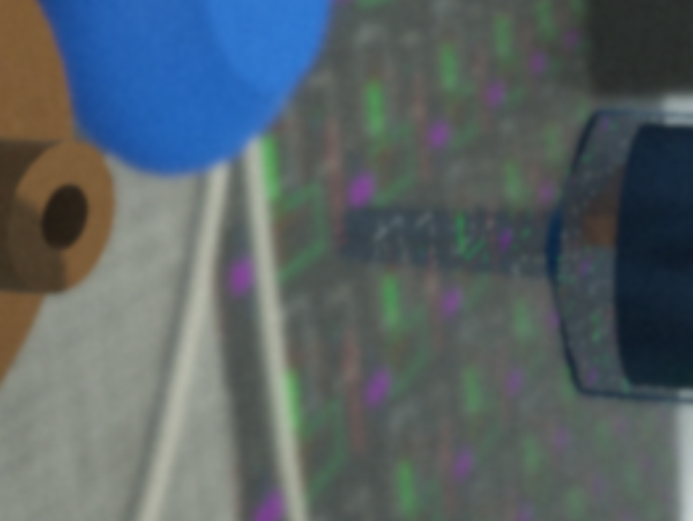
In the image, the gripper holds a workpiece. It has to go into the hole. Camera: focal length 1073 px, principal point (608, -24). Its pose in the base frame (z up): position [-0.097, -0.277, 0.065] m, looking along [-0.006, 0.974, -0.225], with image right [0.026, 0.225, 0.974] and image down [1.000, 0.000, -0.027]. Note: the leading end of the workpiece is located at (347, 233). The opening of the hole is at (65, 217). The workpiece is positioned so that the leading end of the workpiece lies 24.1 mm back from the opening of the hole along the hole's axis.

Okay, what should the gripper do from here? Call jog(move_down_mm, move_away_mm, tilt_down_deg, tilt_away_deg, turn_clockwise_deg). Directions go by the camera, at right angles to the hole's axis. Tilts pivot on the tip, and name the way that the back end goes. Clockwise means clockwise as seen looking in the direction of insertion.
jog(0.0, 0.2, 0, 0, 0)

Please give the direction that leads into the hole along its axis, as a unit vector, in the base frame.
[-0.03, 0.00, -1.00]
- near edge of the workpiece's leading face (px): (335, 232)
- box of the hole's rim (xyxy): [41, 183, 88, 250]
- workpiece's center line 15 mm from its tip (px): (544, 244)
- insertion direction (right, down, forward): [-0.98, 0.00, 0.22]
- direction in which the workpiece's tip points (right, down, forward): [-0.97, 0.00, 0.22]
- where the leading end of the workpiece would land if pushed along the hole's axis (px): (63, 217)
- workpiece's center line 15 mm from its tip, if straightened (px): (544, 244)
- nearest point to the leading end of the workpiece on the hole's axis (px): (348, 233)
